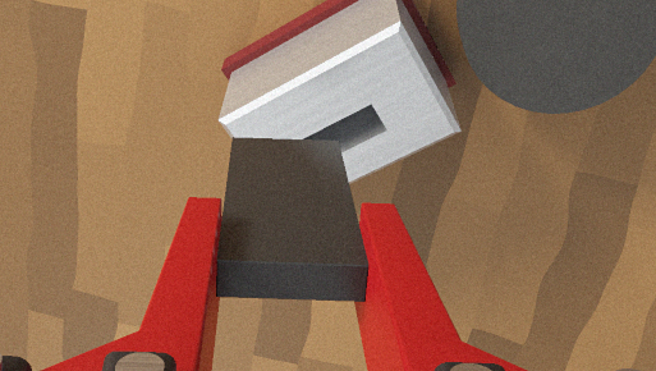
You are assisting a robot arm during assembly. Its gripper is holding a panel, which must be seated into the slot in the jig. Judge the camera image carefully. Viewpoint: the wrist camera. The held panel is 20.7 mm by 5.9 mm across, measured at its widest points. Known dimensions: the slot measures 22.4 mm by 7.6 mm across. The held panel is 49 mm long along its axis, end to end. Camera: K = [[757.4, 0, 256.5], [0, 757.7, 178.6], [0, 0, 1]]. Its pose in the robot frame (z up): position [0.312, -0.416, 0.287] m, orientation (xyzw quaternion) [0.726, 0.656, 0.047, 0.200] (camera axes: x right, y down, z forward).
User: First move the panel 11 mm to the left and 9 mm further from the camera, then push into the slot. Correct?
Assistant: No. That move goes the wrong way. Swing the panel's tail end 4° to the left and 8° further from the camera, pivoting on its tip. Roll it 34° anticlockwise, as seen from its tail end. Move the panel 11 mm to the right and 9 mm further from the camera. Then slide it straight in.
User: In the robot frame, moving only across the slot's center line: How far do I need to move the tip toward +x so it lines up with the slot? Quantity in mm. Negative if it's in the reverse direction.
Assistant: 10
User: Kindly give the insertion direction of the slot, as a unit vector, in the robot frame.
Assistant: [-0.19, -0.08, -0.98]
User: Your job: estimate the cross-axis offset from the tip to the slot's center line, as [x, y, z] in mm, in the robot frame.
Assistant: [10.4, 8.8, -2.8]
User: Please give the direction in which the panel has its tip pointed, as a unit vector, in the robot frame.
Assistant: [-0.06, -0.17, -0.98]
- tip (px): (284, 152)
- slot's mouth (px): (335, 139)
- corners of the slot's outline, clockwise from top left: (284, 148), (371, 103), (387, 130), (301, 172)
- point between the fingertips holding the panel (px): (289, 248)
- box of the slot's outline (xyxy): [284, 103, 387, 172]
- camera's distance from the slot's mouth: 17.4 cm
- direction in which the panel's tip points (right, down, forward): [0.01, -0.39, 0.92]
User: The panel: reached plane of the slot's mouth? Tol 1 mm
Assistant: no
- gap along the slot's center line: 23 mm
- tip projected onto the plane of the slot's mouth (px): (290, 101)
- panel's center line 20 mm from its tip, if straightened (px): (278, 208)
